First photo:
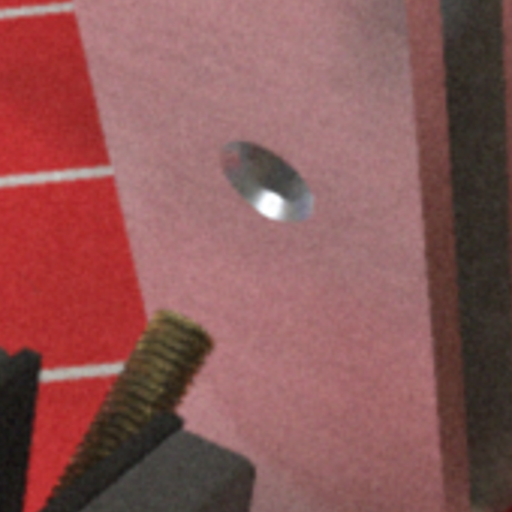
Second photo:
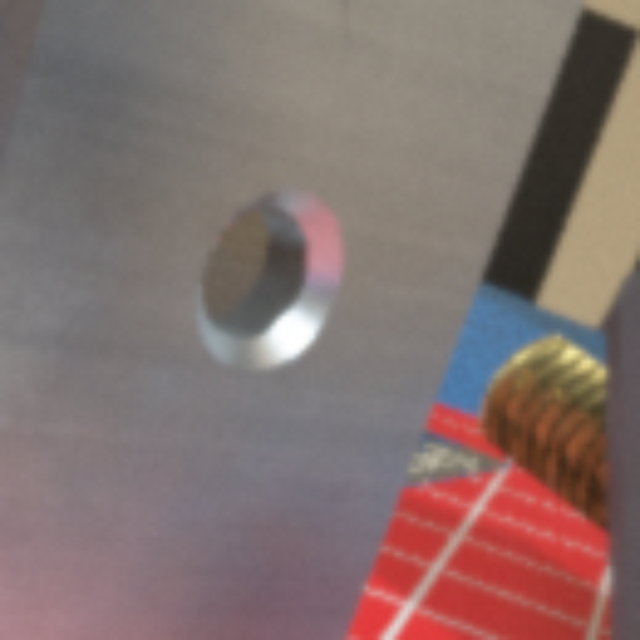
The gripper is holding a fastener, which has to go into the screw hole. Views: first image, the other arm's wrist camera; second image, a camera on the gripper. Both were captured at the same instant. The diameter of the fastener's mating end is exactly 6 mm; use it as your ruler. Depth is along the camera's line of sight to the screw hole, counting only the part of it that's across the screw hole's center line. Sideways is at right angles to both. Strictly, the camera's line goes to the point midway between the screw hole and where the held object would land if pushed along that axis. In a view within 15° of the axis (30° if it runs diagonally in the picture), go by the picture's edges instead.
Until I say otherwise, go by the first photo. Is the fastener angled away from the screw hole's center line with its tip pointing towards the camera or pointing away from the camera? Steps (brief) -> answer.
Tip at (185,327)
10 mm back along its center line: (125,432)
If it were straight, that would be at (116,419)
The difference has a component of 6.2 px away from the camera
At about 4.85 px/mm, that's 6.2 / 4.85 = 1.3 mm
Its back end leans asin(1.3 / 10) = 7° that way, so its tip points towards the camera
Final answer: Towards
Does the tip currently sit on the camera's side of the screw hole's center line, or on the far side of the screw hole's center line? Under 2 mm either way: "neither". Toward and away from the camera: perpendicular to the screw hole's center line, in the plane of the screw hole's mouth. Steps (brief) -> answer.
The first photo: tip at (185,327), screw hole at (266,181)
The second photo: tip at (524,390), screw hole at (271,282)
Let g be the gap along the axis, d the offset away from the first photo's camera, and s the offset to the right in the first photo
s ≈ 2.0 mm
In the first photo it looks 13.6 mm out along the axis: 0.87 g + 0.5 d = 13.6
In the second photo it looks -0.5 mm across the axis (down is positive): 0.96 d + 0.29 s = -0.5
Solving: g = 16.3 mm, d = -1.1 mm
Final answer: neither
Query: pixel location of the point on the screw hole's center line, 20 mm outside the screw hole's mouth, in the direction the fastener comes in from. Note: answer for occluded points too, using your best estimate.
(137,350)
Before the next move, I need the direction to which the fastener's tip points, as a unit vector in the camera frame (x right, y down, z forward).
[0.46, -0.75, 0.47]
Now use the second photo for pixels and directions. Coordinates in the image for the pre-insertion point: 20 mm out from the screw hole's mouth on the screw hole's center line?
(550,415)
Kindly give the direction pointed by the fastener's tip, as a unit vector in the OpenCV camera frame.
[-0.53, -0.61, 0.59]
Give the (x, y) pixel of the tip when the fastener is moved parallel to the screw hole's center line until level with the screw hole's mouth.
(303,286)
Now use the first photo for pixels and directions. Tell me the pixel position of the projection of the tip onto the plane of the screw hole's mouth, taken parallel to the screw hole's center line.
(288,190)
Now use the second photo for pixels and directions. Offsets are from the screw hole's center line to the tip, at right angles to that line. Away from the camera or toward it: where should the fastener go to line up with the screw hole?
Toward it
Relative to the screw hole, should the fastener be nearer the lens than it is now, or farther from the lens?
Nearer
